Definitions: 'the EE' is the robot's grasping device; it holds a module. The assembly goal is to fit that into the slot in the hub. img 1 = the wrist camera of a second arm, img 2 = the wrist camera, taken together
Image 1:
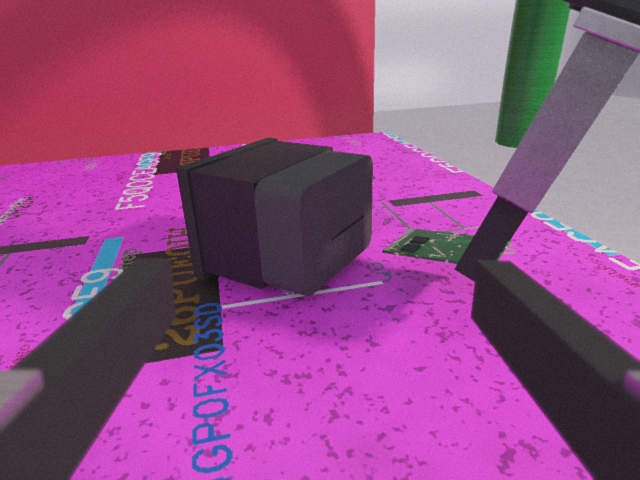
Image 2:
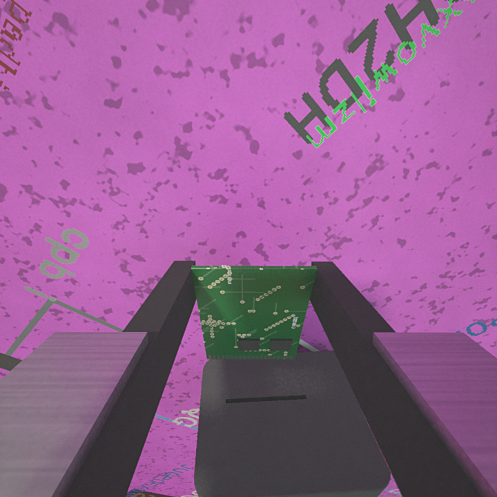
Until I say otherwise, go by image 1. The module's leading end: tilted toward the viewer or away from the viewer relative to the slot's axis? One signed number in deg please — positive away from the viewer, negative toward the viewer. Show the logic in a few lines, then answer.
If it were straight, the module would be seen about 70° from end-on
It's seen about 67° from end-on
Its tail end leans 70 - 67 = 3° toward the viewer, so its leading end points away from the viewer
So: 3
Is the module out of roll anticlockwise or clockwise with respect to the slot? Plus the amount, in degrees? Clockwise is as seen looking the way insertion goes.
Clockwise, 2°
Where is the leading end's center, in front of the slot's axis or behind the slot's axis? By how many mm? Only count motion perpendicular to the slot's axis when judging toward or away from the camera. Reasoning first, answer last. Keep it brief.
Image 1: leading end at (397, 239), slot at (348, 227)
Image 2: leading end at (250, 357), slot at (266, 399)
Let g be the gap along the axis, d the offset away from image 1's camera, and s the offset downward in image 1
s ≈ 1.4 mm
In image 1 it looks 30.9 mm out along the axis: 0.9 g + 0.44 d = 30.9
In image 2 it looks -8.2 mm across the axis (right is positive): -0.95 d + 0.31 s = -8.2
Solving: g = 29.9 mm, d = 9.1 mm
So: Behind, 9.1 mm
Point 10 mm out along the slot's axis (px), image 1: (362, 230)
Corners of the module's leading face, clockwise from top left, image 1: (382, 250), (410, 228), (410, 230), (382, 252)
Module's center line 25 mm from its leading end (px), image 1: (436, 244)
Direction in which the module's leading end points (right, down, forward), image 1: [-0.83, -0.12, 0.55]
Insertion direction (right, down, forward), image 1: [-0.84, -0.20, 0.50]
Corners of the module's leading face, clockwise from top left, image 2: (207, 356), (294, 356), (294, 359), (207, 359)
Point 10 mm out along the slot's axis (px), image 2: (266, 389)
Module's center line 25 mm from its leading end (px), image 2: (252, 328)
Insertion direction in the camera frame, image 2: [0.01, 0.80, 0.60]
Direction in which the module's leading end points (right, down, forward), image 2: [-0.01, 0.74, 0.67]
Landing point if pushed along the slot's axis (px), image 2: (251, 389)
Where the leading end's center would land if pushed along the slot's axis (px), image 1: (354, 230)
